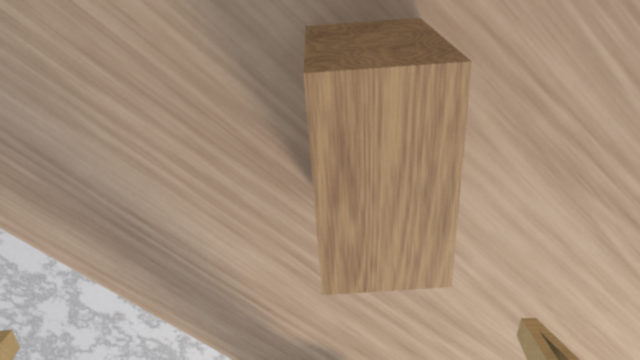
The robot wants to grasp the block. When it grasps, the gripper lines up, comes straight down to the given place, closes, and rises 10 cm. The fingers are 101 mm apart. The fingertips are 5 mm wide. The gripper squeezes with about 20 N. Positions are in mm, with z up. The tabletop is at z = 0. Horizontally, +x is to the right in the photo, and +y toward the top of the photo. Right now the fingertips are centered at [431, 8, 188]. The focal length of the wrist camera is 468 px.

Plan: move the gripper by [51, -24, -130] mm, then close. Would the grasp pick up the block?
Yes
